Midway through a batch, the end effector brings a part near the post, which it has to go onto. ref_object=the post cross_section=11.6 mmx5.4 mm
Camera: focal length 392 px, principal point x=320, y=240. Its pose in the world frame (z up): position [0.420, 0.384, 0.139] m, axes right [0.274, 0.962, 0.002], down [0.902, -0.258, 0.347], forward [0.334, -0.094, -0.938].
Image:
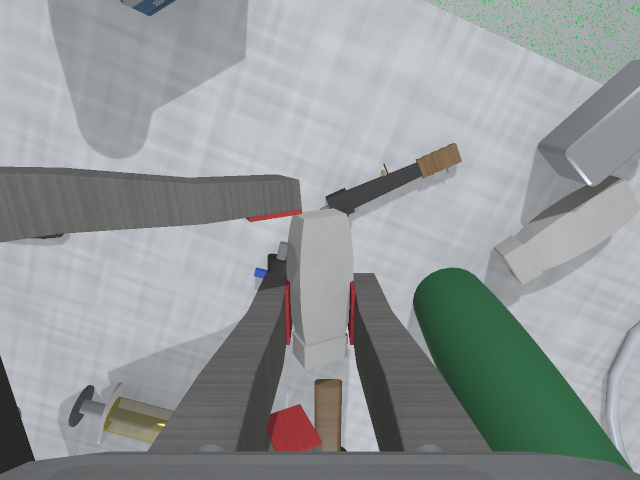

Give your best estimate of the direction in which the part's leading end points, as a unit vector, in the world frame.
[0.96, -0.27, 0.04]

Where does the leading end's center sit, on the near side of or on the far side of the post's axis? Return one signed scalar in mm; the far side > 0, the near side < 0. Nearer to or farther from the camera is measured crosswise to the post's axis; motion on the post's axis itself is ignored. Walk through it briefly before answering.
Leading end at x=320, y=355, post at x=328, y=383
Gap along the axis ≈ 17.7 mm
Pushed straight on, it lands at x=320, y=391
Its miss has a component of 8.6 px to the near side
Scale that way ≈ 1.7 px/mm
Offset = 8.6 / 1.7 = 5.1 mm
Answer: -5.1

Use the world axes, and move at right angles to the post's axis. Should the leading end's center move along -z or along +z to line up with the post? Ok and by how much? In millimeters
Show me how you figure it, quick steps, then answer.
Move right ≈ 3.3 mm, along [0.27, 0.96, 0.02]
Move to the far side ≈ 5.0 mm, along [0.00, 0.01, -1.00]
z: 3.3 × 0.02 + 5.0 × -1.0 = -4.9 mm
Answer: -z, 4.9 mm

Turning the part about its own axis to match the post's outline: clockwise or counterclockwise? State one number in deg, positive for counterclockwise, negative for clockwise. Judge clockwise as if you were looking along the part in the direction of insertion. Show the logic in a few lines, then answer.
Across its leading end, its midline runs from x=298, y=361 to x=340, y=349
Matched to the post, that would run from x=296, y=355 to x=343, y=355
So it's rolled about 26° counterclockwise
Answer: -26

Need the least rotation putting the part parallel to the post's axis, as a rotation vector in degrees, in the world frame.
[1, 2, 0]

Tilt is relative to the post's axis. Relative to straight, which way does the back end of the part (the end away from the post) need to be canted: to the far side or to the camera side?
Camera side

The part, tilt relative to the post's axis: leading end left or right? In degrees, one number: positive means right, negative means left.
0

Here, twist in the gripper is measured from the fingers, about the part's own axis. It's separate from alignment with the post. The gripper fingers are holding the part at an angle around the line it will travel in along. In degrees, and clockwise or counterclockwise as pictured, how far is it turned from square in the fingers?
26 degrees, counterclockwise

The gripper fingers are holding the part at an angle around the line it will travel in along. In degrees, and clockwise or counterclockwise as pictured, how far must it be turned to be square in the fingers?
26 degrees, clockwise

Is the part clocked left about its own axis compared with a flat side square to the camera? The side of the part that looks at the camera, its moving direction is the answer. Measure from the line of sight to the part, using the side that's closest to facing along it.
no

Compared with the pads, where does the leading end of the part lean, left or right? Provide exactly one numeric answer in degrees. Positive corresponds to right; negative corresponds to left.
0

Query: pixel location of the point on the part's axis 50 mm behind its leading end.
x=319, y=232

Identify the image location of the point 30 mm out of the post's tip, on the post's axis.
x=328, y=321

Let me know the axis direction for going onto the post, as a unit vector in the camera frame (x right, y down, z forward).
[0.00, 0.94, 0.35]

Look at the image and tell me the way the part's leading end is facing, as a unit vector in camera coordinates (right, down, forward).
[0.00, 0.95, 0.31]

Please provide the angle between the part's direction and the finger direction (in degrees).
92 degrees

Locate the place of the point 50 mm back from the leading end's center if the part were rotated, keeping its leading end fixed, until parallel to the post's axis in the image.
x=320, y=234

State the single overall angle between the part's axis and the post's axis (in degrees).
2 degrees
